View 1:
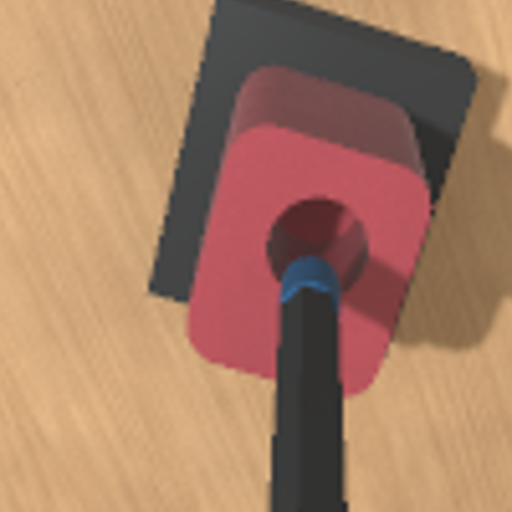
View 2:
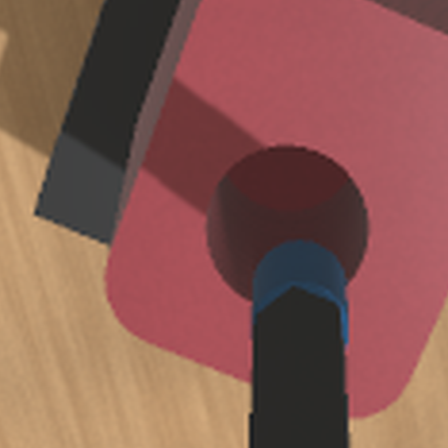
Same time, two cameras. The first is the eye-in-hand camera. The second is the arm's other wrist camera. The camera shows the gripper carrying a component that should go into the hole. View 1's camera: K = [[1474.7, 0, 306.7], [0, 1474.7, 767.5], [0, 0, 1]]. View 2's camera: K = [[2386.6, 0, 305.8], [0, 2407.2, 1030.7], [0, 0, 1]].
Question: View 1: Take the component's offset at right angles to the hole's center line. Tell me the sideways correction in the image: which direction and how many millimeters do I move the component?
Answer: Right, 1.3 mm
